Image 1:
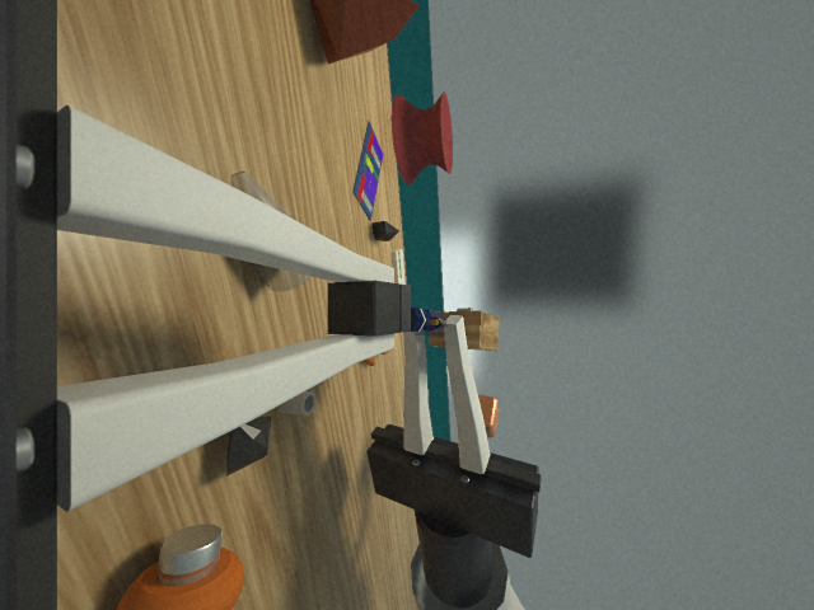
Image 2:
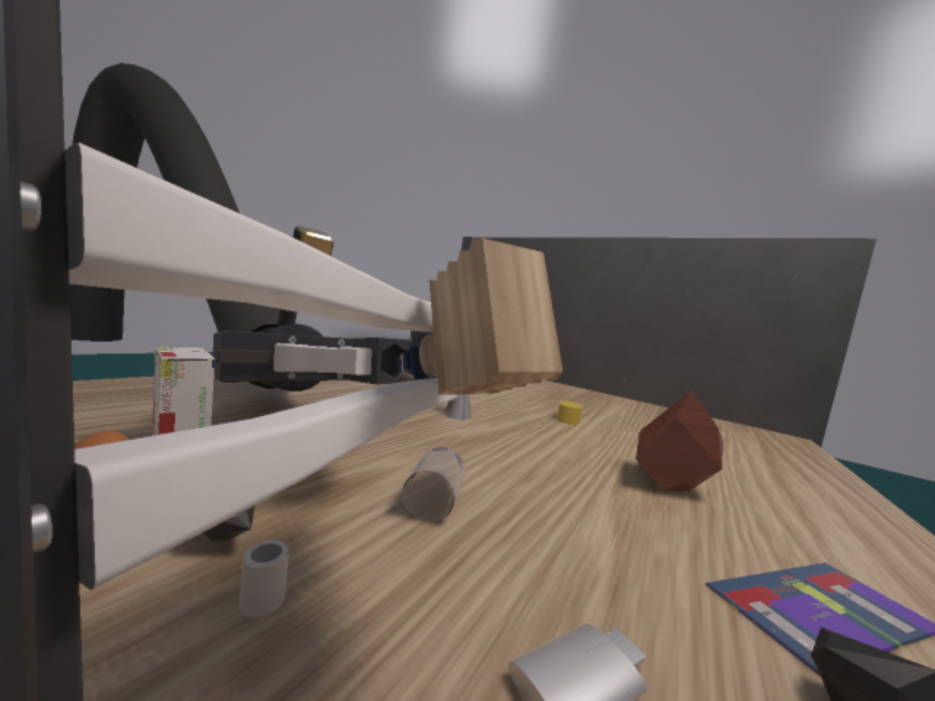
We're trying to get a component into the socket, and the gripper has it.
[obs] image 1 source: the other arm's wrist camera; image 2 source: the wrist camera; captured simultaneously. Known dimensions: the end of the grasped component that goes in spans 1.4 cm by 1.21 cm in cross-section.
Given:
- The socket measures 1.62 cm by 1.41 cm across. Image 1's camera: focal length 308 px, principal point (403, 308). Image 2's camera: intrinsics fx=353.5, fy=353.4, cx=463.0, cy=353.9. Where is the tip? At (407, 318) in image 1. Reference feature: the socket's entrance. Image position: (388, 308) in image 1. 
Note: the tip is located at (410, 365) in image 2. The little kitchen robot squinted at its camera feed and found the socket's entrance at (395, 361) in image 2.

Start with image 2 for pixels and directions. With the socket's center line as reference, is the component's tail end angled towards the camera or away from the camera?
Towards
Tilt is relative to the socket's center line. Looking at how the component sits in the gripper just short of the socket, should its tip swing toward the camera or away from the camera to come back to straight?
Its tip should swing 10° toward the camera.
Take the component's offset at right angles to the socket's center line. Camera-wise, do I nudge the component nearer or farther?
farther
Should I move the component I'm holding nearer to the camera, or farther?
I should move it farther.
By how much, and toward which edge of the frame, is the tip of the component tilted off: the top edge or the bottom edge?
13° toward the bottom edge
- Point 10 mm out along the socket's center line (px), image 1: (399, 308)
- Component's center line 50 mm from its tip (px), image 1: (457, 330)
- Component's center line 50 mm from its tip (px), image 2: (473, 332)
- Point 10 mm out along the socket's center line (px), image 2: (406, 361)
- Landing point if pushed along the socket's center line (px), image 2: (385, 364)
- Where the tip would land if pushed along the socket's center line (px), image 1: (385, 320)
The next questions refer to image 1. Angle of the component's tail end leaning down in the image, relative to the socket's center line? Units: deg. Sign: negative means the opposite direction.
10
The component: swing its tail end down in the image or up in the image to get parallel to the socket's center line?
Up
